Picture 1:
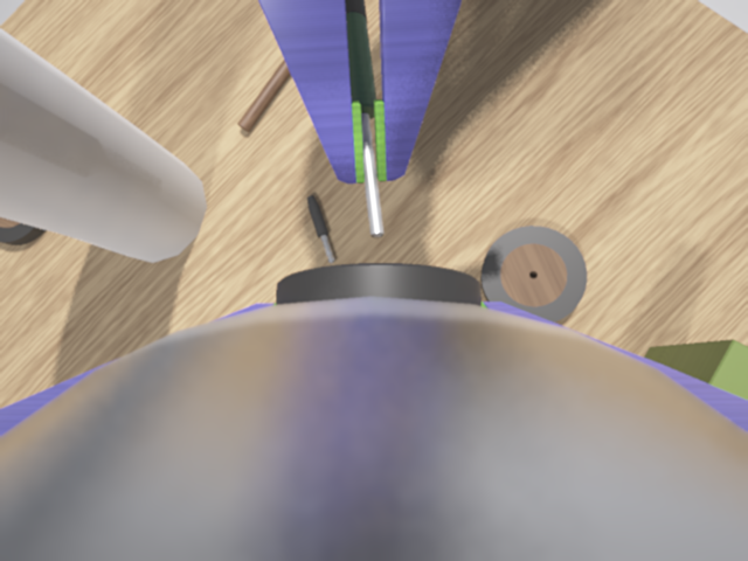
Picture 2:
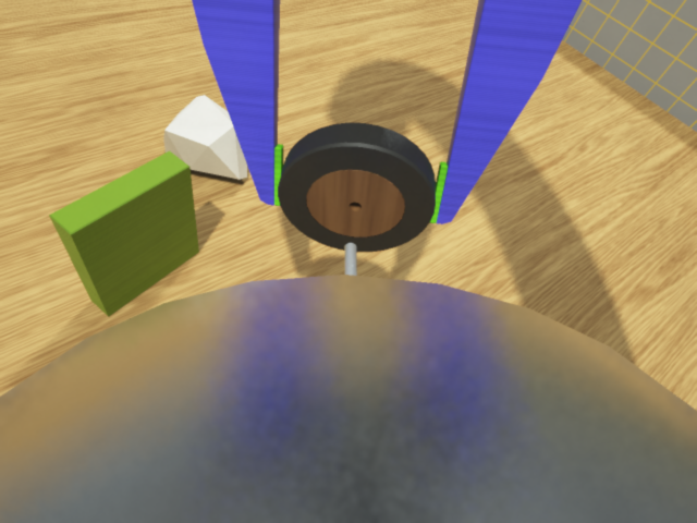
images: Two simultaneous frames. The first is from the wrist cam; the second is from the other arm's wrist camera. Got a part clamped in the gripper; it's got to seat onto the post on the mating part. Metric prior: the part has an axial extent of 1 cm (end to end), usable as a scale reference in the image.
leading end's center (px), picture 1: (378, 286)
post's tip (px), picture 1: (377, 237)
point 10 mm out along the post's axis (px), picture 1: (381, 271)
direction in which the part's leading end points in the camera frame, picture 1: [0.00, -0.98, 0.20]
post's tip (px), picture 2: (350, 244)
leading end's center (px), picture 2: (355, 206)
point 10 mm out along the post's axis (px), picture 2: (350, 221)
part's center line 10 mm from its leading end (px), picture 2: (357, 185)
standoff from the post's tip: 14.5 mm
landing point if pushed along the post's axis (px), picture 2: (355, 239)
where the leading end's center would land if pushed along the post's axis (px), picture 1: (371, 235)

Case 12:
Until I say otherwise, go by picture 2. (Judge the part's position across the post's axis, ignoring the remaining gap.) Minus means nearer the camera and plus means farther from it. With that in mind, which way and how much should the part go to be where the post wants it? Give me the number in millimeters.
+2.5 mm

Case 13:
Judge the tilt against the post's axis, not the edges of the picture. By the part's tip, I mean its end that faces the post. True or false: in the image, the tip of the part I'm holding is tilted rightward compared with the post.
False

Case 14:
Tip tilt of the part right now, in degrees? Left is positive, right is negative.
+6.4°
